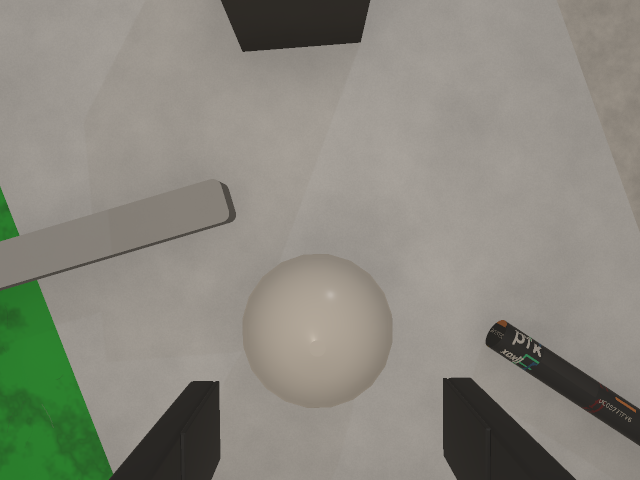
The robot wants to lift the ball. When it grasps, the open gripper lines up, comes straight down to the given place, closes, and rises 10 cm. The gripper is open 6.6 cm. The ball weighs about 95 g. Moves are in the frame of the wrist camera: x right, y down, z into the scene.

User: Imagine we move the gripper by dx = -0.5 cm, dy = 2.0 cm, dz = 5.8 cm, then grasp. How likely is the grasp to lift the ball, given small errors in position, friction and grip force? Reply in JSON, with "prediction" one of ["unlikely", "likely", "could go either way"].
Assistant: {"prediction": "could go either way"}
